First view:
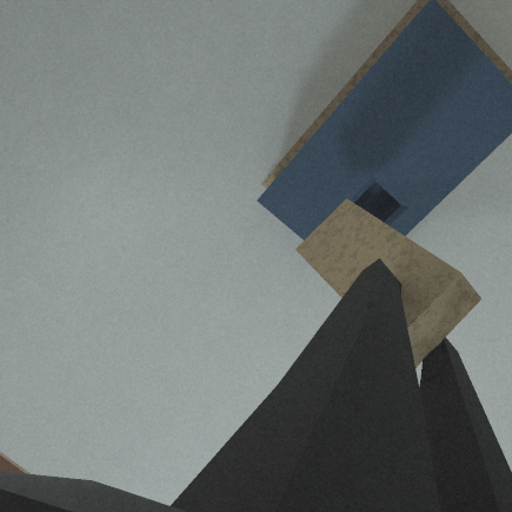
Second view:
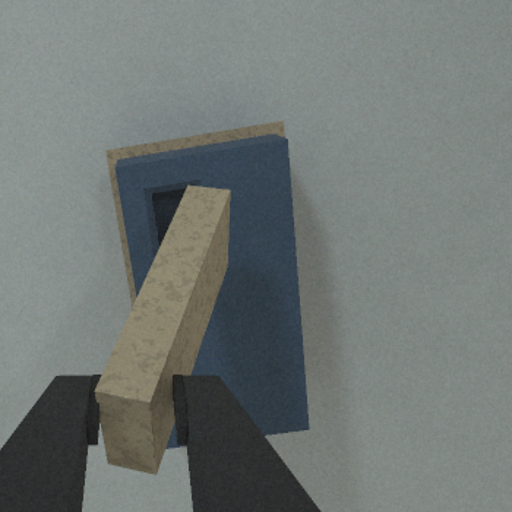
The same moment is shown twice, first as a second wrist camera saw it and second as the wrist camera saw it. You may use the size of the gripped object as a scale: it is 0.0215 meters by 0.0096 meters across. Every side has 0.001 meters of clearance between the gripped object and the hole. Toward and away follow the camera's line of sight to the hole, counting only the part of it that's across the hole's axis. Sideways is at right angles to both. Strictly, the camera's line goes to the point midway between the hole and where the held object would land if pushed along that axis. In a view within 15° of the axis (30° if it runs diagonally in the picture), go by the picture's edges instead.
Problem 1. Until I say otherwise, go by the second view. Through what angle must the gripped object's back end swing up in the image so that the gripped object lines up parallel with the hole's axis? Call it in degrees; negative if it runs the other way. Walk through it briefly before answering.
Tip at (208, 227)
50 mm back along its center line: (146, 386)
If it were straight, that would be at (236, 286)
The difference has a component of 113.6 px down in the image
At about 5.35 px/mm, that's 113.6 / 5.35 = 21.2 mm
Its back end leans asin(21.2 / 50) = 25° that way, so its tip points up in the image
Answer: 25
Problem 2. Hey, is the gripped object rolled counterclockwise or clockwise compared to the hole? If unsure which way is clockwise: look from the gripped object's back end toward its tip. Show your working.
Across its tip, its midline runs from (188, 224) to (229, 229)
Matched to the hole, that would run from (189, 227) to (228, 226)
So it's rolled about 9° clockwise
Answer: clockwise
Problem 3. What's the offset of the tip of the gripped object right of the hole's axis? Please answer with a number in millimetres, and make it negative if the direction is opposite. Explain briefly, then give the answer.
Tip at (208, 227), hole at (180, 236)
Gap along the axis ≈ 16.2 mm
Pushed straight in, it lands at (203, 214)
Its miss has a component of 22.1 px right
Scale that way ≈ 3.89 px/mm
Offset = 22.1 / 3.89 = 5.7 mm
Answer: 5.7
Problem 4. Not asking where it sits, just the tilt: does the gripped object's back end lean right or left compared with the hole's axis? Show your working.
Tip at (208, 227)
50 mm back along its center line: (146, 386)
If it were straight, that would be at (236, 286)
The difference has a component of 83.3 px left
At about 5.72 px/mm, that's 83.3 / 5.72 = 14.6 mm
Its back end leans asin(14.6 / 50) = 17° that way, so its tip points right
Answer: left
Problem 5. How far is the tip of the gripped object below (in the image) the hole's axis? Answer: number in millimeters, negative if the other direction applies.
-5.7
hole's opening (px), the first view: (363, 219)
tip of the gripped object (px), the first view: (331, 234)
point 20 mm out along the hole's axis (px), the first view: (355, 242)
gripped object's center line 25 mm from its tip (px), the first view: (365, 262)
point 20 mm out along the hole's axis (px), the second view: (184, 254)
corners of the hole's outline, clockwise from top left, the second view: (151, 194), (196, 187), (207, 276), (164, 283)
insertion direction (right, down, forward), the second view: [0.01, -0.37, 0.93]
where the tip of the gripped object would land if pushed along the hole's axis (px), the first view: (339, 215)
